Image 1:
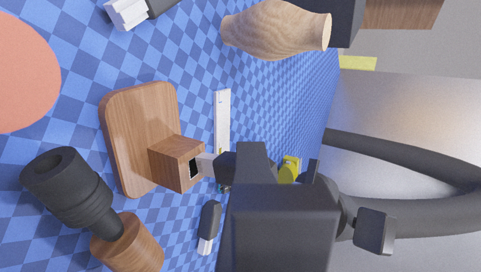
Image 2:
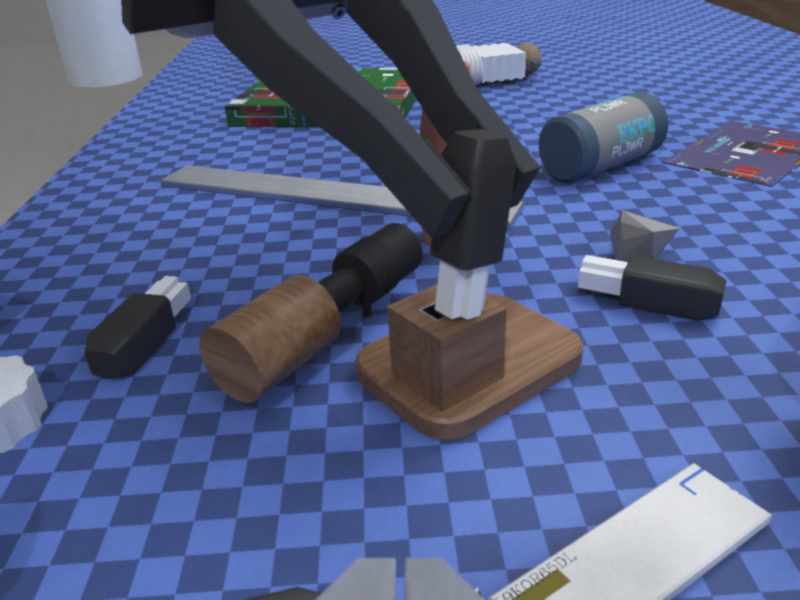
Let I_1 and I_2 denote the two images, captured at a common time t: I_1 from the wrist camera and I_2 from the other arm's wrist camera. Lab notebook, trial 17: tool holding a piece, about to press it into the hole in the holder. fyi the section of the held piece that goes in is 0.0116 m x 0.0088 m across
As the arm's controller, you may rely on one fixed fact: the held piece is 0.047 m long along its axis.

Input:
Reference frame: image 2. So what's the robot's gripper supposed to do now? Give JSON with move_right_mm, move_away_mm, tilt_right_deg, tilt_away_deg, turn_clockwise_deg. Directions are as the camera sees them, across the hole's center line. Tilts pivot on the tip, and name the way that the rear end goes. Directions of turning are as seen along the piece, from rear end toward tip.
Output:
{"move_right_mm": -3.5, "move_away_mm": 3.3, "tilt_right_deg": -7, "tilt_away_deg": -6, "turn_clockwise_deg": 0}
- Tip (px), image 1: (200, 163)
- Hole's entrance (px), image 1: (193, 167)
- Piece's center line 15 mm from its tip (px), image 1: (221, 166)
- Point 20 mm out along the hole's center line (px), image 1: (222, 177)
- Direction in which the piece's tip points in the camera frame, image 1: [-0.85, -0.06, 0.52]
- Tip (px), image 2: (459, 310)
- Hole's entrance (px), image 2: (446, 307)
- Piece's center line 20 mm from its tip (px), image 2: (468, 239)
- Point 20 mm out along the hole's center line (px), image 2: (445, 240)
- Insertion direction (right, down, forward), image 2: [0.05, 0.86, 0.51]
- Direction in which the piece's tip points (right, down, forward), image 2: [-0.08, 0.90, 0.42]
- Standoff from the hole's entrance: 1.0 mm
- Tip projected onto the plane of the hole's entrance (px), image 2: (459, 313)
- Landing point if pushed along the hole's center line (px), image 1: (198, 162)
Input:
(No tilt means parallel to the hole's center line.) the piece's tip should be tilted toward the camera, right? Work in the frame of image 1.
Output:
yes
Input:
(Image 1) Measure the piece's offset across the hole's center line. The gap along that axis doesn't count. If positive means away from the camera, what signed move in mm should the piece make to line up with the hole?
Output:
-3.4 mm
